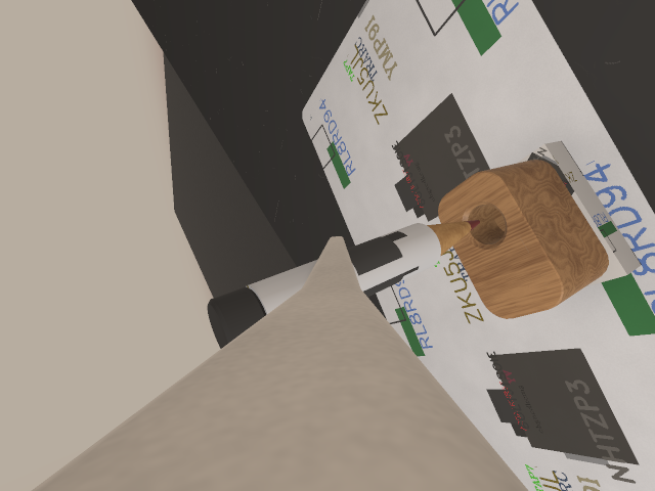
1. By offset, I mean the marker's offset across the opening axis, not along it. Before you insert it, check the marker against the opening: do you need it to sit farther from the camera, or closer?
Farther
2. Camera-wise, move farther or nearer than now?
Farther
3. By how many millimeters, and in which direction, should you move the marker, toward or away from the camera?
2.8 mm away from the camera
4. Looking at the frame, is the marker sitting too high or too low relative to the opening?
Too high
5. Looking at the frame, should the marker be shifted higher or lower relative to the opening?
Lower
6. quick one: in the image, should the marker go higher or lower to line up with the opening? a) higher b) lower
b
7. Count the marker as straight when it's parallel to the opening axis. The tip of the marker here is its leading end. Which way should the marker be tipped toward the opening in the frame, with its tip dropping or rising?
dropping
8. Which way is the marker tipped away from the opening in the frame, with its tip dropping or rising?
rising
